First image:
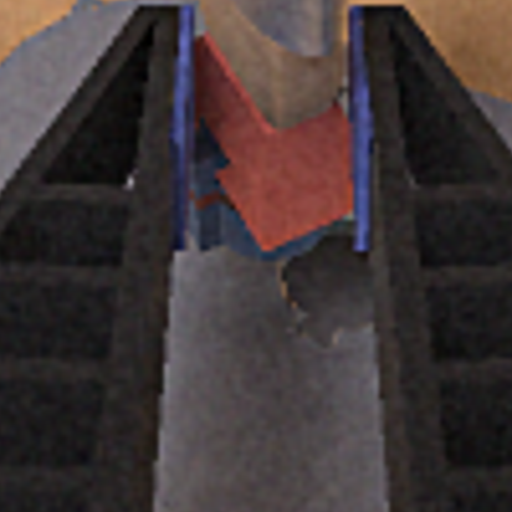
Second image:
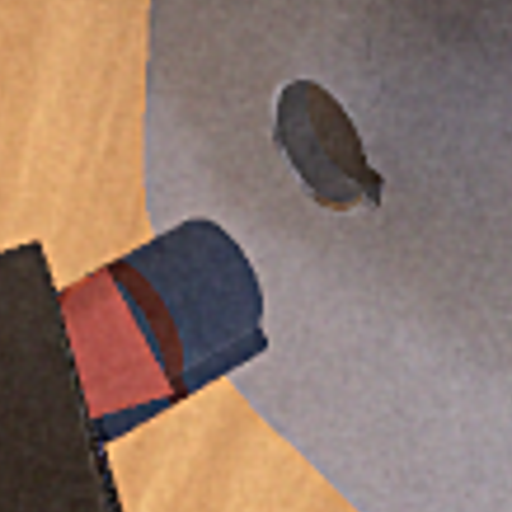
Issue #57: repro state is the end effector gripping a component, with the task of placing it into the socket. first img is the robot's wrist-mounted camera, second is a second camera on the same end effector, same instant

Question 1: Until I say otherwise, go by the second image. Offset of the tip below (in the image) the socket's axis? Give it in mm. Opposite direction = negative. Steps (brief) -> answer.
Tip at [224, 273], socket at [317, 144]
Gap along the axis ≈ 10.2 mm
Pushed straight in, it lands at [324, 216]
Its miss has a component of 66.9 px down in the image
Scale that way ≈ 13.11 px/mm
Offset = 66.9 / 13.11 = 5.1 mm
=> 5.1
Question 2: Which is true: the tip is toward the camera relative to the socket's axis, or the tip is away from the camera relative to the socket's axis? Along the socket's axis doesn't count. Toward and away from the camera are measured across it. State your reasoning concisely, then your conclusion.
The second image: tip at [224, 273], socket at [317, 144]
The first image: tip at [269, 208], socket at [346, 270]
Let g be the gap along the axis, d the offset away from the second image's camera, and s the offset downward in the second image
s ≈ 5.1 mm
In the second image it looks 10.6 mm out along the axis: 0.83 g + 0.56 d - 0.01 s = 10.6
In the first image it looks -6.4 mm across the axis (right is positive): -0.64 d - 0.77 s = -6.4
Solving: g = 10.2 mm, d = 3.9 mm
=> away
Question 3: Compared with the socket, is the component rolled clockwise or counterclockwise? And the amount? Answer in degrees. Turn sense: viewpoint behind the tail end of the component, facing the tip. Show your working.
Across its tip, its midline runs from [190, 210] to [257, 336]
Matched to the socket, that would run from [180, 231] to [269, 317]
So it's rolled about 38° clockwise
=> clockwise, 38°
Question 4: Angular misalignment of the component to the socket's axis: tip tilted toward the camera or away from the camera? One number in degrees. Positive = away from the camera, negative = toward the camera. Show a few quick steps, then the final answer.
Tip at [224, 273]
10 mm back along its center line: [116, 335]
If it were straight, that would be at [117, 333]
The difference has a component of 2.9 px away from the camera
At about 5.82 px/mm, that's 2.9 / 5.82 = 0.5 mm
Its tail end leans asin(0.5 / 10) = 3° that way, so its tip points toward the camera
=> -3
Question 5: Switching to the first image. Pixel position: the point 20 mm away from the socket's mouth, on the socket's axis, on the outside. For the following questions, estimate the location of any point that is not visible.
[364, 162]
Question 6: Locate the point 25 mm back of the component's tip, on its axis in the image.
[269, 37]
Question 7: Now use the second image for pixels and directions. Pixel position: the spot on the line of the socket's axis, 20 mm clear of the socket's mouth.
[106, 257]
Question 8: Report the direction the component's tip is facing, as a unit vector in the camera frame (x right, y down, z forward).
[0.84, -0.44, 0.32]
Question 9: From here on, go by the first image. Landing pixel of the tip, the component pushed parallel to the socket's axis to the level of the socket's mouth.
[265, 260]
